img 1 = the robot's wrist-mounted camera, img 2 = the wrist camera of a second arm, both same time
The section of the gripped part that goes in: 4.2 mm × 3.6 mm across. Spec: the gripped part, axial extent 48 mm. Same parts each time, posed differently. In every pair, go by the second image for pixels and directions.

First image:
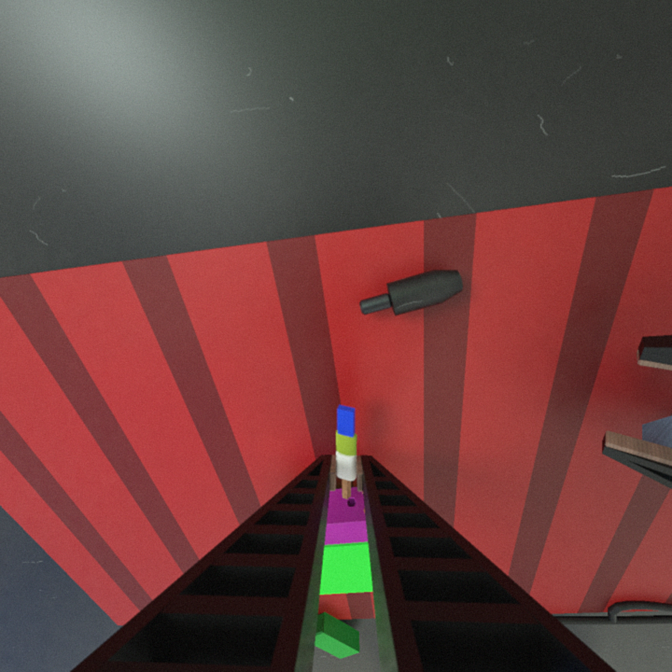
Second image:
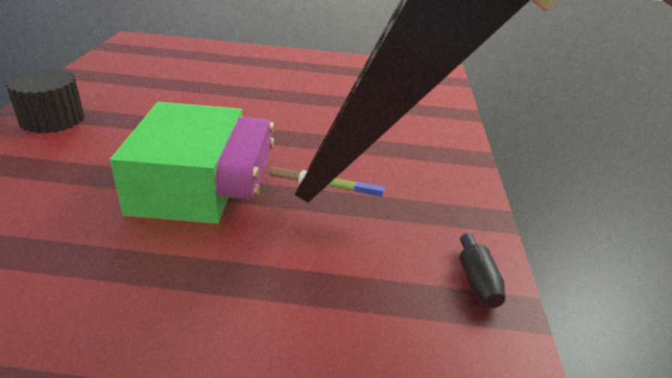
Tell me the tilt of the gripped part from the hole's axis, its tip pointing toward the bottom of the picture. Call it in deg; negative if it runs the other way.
-5.4
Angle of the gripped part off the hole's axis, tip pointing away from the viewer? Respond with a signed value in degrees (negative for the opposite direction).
7.6
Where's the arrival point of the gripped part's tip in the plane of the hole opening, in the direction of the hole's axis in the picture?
[258, 170]

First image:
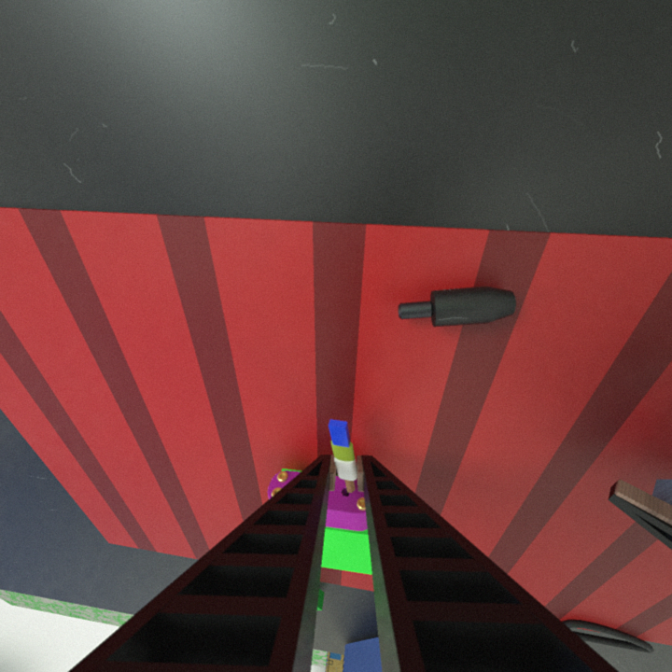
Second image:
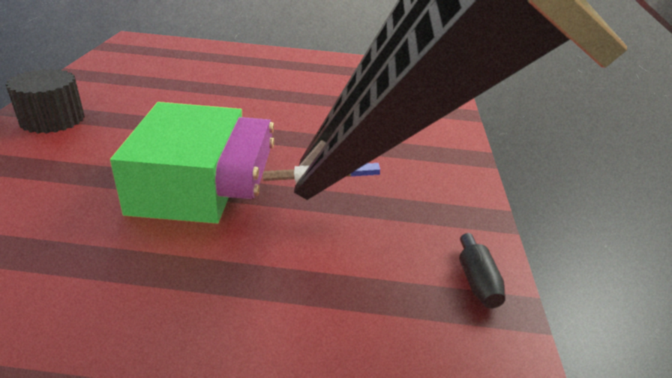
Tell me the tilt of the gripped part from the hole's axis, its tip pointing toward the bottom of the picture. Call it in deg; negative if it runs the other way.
8.4
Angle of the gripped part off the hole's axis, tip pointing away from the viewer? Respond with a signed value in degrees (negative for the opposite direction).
-0.3
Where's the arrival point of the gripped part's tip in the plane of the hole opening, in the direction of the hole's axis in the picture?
[257, 175]

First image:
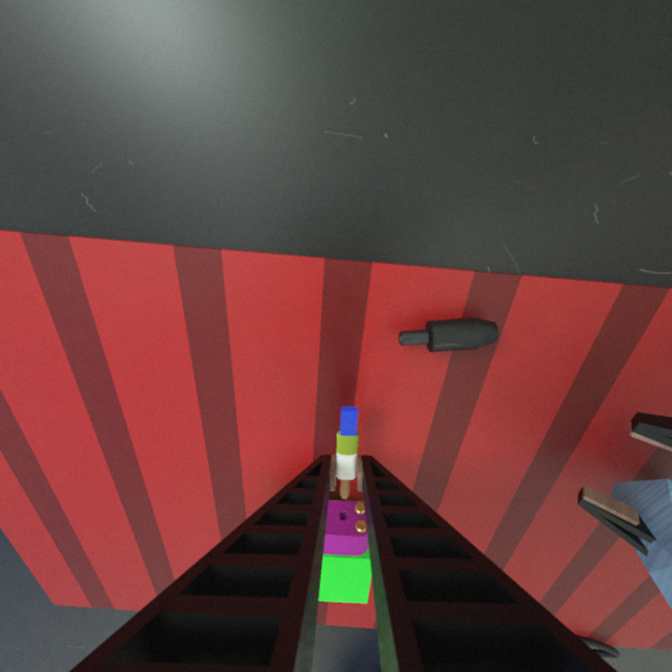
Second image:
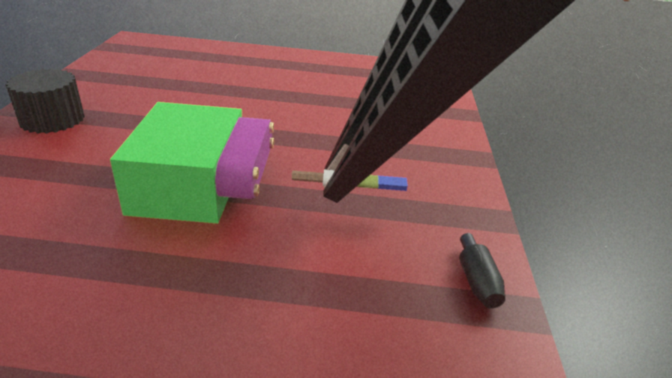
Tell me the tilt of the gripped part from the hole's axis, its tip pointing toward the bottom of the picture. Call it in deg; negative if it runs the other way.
0.3
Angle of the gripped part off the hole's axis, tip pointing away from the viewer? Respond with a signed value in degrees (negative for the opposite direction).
-0.3
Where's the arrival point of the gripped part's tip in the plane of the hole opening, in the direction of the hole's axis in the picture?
[258, 172]

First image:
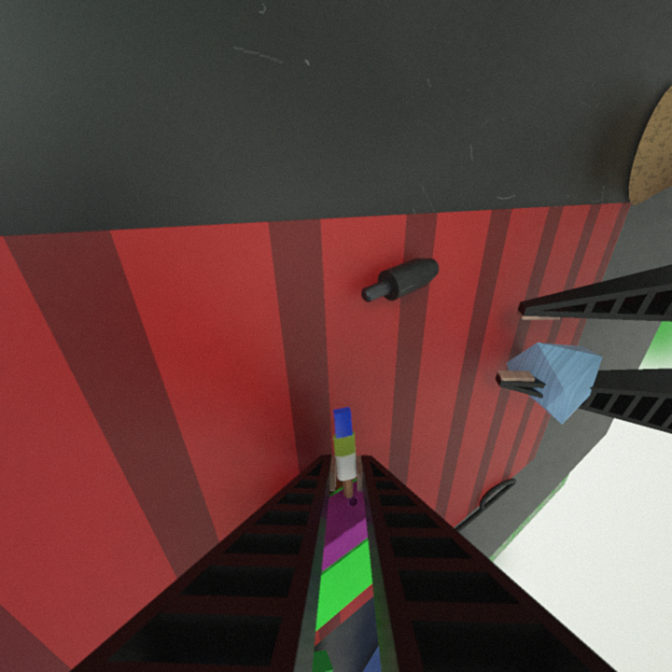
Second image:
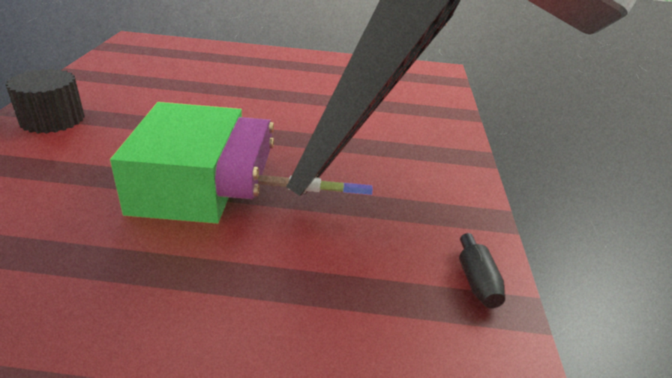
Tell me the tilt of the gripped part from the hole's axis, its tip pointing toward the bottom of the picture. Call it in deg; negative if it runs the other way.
-0.4
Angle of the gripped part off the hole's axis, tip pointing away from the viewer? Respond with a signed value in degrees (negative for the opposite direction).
-0.1
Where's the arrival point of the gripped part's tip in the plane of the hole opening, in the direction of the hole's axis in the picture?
[258, 179]
